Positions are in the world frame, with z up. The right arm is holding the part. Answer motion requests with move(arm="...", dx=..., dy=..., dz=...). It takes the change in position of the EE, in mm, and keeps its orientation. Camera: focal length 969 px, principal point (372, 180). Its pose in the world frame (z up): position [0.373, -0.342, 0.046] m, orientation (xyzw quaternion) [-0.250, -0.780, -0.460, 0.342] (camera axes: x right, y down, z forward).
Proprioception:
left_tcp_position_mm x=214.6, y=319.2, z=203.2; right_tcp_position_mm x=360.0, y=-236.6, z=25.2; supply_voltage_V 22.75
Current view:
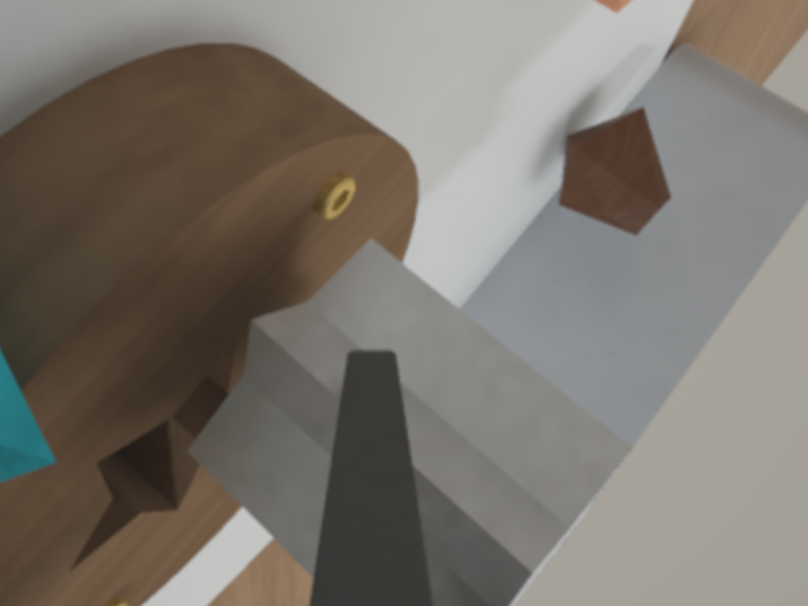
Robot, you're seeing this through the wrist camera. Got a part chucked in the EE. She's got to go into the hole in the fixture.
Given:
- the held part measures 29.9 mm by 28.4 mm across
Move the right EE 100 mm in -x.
move(arm="right", dx=-100.0, dy=0.0, dz=0.0)
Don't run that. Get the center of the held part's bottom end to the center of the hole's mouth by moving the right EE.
move(arm="right", dx=17.0, dy=11.8, dz=-6.5)
